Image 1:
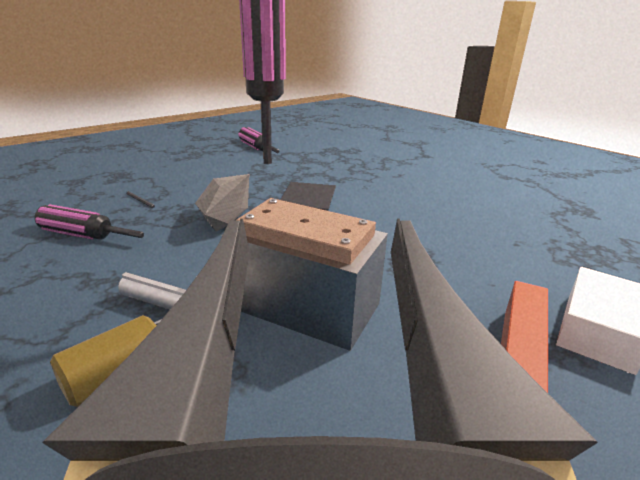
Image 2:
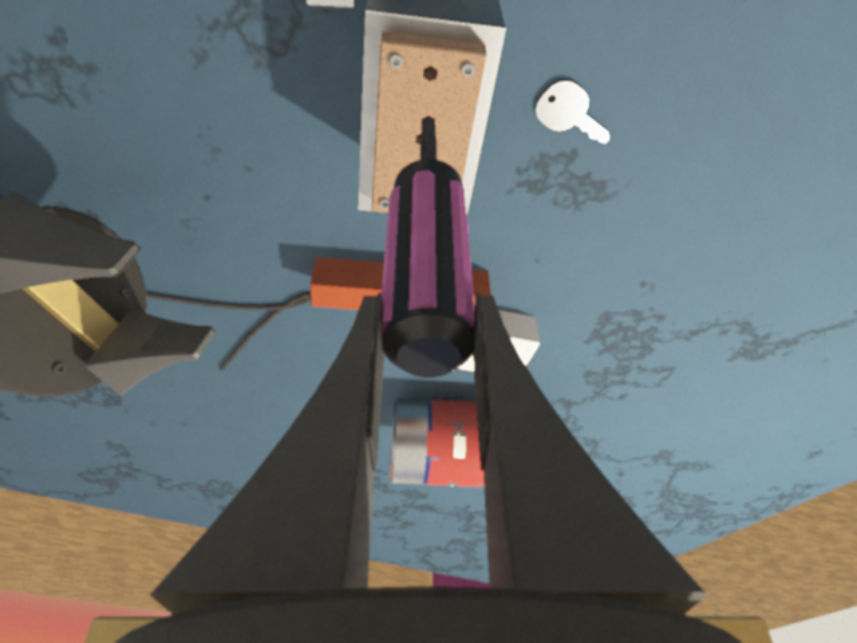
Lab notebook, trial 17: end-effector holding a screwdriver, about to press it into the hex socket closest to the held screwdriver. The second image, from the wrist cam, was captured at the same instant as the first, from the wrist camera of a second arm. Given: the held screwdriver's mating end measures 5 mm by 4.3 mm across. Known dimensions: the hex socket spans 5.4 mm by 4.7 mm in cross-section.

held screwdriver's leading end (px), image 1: (267, 163)
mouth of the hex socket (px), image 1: (266, 211)
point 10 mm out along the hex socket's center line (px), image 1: (265, 194)
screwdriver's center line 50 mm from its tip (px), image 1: (264, 61)
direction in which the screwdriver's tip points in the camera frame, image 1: [-0.03, 0.88, 0.48]
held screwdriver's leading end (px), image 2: (428, 122)
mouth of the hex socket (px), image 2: (430, 73)
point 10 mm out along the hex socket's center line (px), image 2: (430, 87)
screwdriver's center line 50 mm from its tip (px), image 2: (428, 223)
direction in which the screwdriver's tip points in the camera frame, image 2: [0.00, -0.73, 0.68]
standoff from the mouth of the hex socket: 28.8 mm
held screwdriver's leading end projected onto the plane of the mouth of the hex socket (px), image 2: (428, 80)
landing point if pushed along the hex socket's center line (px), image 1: (269, 212)

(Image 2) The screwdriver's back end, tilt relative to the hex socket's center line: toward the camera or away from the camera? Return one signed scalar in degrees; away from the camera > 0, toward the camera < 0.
0

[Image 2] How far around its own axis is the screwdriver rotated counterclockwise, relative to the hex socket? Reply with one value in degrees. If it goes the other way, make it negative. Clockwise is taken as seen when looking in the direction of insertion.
7

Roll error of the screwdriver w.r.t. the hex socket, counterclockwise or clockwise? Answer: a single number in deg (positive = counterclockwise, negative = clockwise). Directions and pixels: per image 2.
7

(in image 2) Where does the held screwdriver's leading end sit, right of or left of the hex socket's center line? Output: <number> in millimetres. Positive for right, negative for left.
-0.6

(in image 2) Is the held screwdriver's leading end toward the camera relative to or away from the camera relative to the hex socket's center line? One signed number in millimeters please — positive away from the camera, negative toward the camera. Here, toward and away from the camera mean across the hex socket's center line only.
2.3

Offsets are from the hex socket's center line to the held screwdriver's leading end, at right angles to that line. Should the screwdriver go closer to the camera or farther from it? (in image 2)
Closer
